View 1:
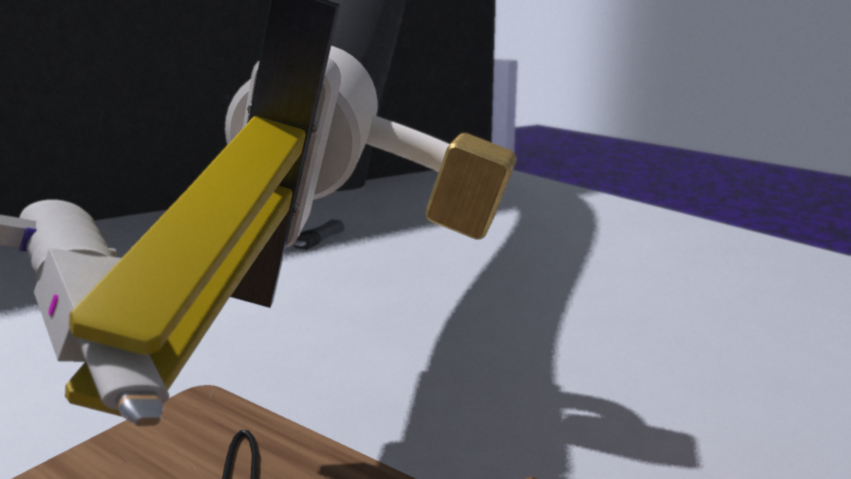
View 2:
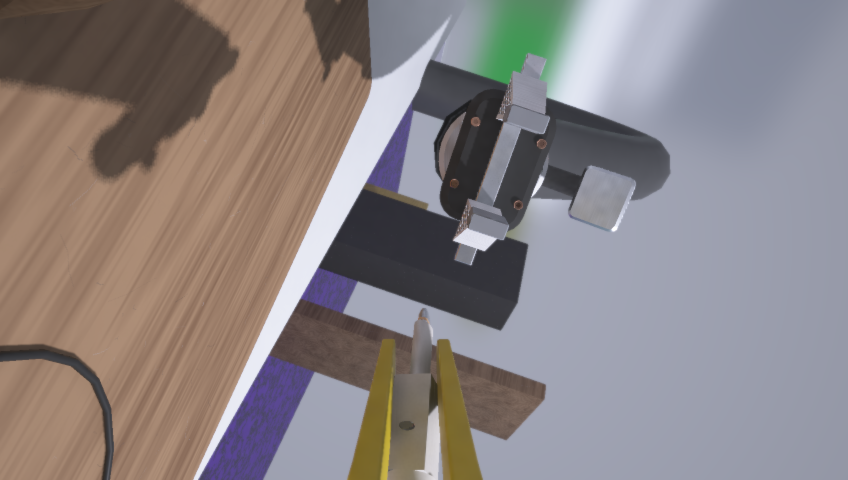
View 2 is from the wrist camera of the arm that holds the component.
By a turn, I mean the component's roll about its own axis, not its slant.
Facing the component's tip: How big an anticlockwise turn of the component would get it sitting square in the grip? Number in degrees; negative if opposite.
+14
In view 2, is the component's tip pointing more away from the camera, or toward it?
Away
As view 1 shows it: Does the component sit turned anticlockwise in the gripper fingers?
No
